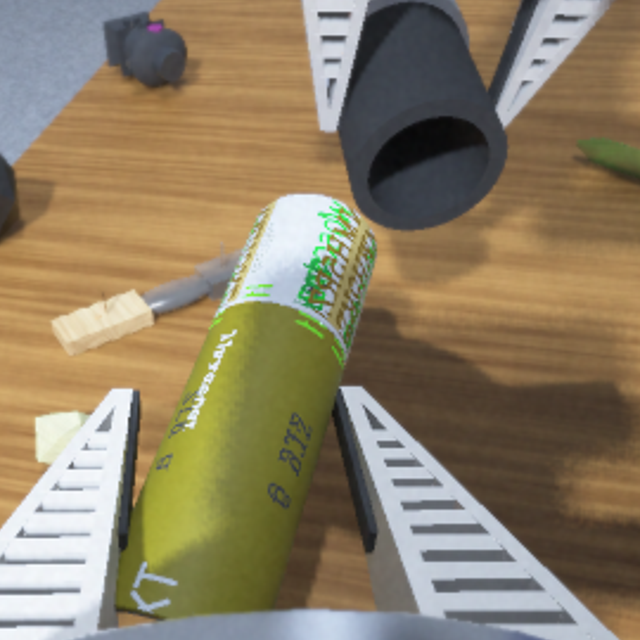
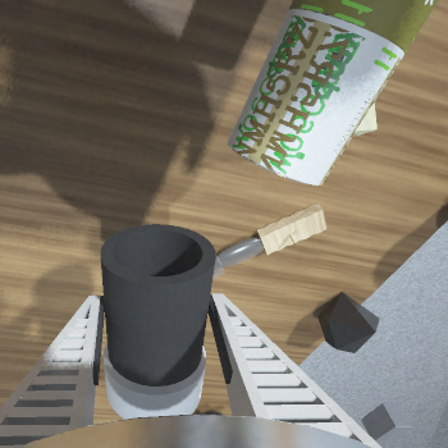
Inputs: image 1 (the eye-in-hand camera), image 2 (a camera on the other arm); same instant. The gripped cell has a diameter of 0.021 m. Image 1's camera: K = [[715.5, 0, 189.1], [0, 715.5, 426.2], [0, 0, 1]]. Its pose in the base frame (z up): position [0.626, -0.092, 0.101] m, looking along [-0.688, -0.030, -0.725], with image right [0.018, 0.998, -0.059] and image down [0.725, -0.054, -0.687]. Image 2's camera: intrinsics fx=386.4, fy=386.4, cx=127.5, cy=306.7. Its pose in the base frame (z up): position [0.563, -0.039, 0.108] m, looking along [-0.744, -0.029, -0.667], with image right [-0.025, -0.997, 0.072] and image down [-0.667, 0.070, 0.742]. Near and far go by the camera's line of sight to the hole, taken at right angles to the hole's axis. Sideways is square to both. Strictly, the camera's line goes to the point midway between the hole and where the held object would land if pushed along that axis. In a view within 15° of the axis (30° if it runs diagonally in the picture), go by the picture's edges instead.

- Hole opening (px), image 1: (427, 170)
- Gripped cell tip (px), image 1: (313, 244)
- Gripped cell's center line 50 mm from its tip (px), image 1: (221, 502)
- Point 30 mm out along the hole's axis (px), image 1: (465, 286)
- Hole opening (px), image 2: (157, 251)
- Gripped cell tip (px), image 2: (273, 164)
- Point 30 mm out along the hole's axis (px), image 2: (161, 117)
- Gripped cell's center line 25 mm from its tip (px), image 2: (350, 22)
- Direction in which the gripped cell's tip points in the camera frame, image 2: [-0.32, 0.77, 0.55]
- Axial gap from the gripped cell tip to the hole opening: 20.6 mm
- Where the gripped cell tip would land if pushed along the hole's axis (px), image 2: (254, 250)
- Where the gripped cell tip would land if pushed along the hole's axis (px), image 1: (301, 168)

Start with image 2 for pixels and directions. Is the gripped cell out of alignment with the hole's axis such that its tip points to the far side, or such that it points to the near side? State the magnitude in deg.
Near side, 8°

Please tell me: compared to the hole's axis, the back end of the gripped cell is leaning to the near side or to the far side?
Far side

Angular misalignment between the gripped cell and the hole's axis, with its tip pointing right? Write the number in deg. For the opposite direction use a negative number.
-19

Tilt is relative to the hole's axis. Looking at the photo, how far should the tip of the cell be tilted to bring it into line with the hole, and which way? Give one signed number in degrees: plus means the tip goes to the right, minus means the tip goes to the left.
19°
